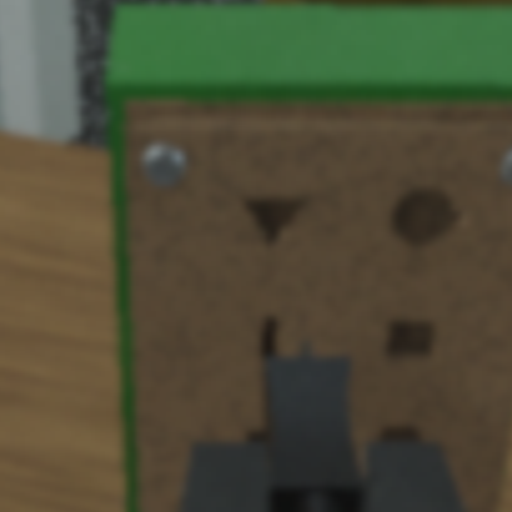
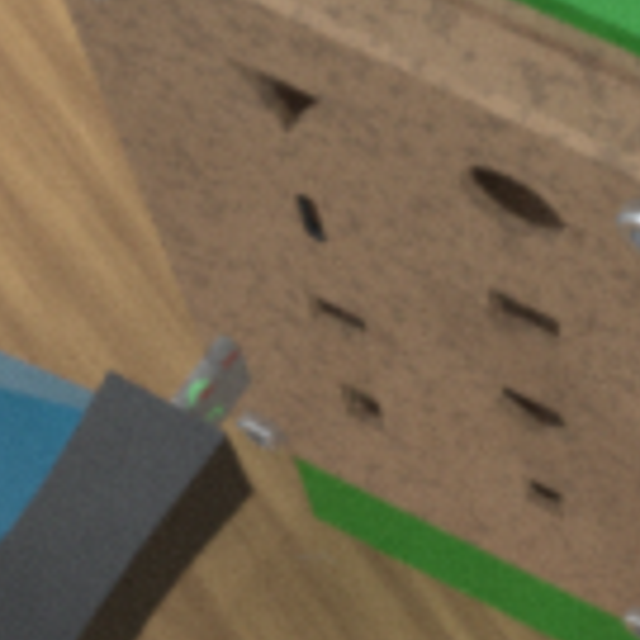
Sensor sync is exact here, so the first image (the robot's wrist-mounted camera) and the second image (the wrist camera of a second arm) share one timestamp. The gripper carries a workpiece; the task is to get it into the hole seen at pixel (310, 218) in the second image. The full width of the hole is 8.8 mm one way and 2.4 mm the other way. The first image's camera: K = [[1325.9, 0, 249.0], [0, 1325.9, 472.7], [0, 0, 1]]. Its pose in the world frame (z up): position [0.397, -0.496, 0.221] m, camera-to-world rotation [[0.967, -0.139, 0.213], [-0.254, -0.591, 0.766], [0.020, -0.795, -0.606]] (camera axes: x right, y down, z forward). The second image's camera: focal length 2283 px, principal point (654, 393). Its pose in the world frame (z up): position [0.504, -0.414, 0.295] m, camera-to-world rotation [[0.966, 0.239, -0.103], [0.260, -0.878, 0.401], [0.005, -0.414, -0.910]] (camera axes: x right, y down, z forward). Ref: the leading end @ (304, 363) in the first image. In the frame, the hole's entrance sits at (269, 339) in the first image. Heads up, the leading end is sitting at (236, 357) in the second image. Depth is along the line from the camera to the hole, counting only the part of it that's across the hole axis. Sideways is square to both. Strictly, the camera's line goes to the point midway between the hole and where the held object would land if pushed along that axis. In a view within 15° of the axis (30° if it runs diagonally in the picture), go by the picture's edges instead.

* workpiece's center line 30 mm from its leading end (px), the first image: (312, 492)
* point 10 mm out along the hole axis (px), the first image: (272, 374)
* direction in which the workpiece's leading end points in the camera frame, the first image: [0.00, -0.62, 0.79]
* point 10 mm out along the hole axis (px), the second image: (253, 304)
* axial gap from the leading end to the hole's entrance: 17.4 mm
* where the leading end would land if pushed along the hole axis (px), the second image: (340, 201)
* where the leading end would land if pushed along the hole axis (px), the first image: (297, 302)

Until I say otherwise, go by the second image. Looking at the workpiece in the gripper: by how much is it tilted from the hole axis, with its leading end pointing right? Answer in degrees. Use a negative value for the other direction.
2

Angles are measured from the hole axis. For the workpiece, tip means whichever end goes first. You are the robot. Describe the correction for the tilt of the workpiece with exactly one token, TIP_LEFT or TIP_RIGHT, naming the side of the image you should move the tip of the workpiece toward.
TIP_LEFT

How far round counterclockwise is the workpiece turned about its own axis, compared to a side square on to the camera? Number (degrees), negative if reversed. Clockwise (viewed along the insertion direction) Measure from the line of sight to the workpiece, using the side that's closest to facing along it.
23

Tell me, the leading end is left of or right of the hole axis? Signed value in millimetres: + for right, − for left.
1.3

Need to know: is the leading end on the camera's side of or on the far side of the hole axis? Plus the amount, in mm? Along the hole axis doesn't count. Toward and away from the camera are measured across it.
camera's side, 7.8 mm

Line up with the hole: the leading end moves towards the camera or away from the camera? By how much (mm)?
away, 7.8 mm

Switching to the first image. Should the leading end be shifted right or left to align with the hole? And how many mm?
left, 5.0 mm

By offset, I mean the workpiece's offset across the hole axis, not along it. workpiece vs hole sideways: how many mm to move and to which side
5.0 mm, left
